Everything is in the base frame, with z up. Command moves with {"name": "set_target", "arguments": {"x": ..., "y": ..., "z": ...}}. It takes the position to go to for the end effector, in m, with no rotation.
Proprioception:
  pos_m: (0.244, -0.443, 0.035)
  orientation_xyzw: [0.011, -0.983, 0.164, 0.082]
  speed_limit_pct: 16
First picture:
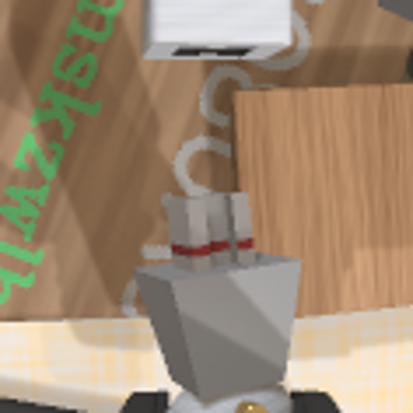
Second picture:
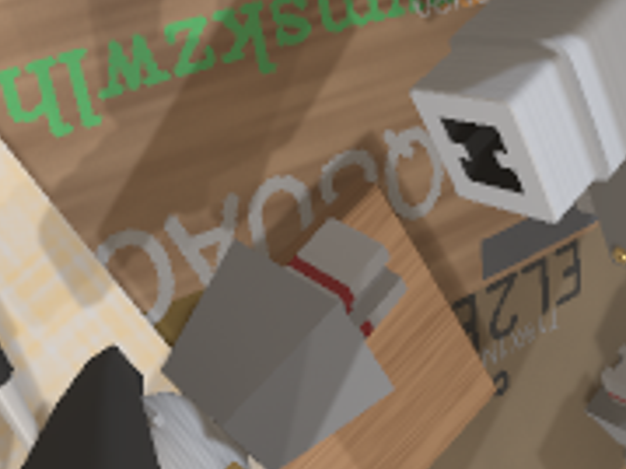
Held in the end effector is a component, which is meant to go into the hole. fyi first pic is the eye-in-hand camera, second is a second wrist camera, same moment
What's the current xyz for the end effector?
(0.244, -0.443, 0.035)
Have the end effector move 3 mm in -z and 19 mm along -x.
{"name": "set_target", "arguments": {"x": 0.225, "y": -0.443, "z": 0.032}}
